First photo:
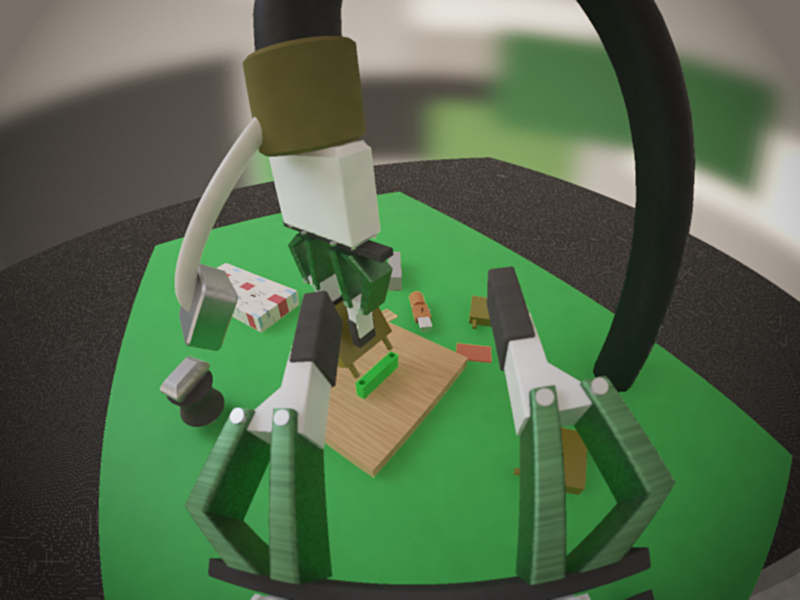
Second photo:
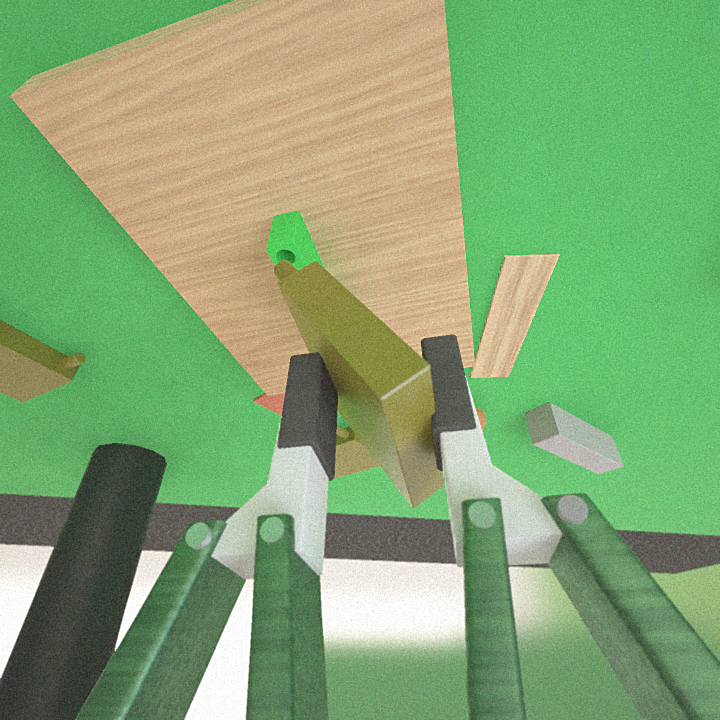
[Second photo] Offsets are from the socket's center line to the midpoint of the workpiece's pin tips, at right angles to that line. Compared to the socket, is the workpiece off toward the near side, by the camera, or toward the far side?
Toward the near side, 3.0 mm.

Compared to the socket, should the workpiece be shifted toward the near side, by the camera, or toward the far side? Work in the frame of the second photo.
Toward the far side, 3.0 mm.

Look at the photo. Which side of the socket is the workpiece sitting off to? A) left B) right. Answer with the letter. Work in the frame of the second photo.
A

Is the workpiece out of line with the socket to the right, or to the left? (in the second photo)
left

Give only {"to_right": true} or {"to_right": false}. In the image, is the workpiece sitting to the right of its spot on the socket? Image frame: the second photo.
{"to_right": false}

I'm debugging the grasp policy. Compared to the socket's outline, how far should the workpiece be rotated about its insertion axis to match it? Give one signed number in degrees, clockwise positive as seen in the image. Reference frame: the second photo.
-5°

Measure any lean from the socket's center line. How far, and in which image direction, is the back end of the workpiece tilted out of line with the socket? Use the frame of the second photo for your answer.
30° to the right

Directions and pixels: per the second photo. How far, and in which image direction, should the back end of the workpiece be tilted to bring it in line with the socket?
30° to the left

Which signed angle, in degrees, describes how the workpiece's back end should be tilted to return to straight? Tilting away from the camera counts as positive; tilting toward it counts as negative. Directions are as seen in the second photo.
+17°

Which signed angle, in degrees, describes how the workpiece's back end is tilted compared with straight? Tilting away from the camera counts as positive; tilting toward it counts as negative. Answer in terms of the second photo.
-17°

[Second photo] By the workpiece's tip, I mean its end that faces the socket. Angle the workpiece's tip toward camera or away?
toward
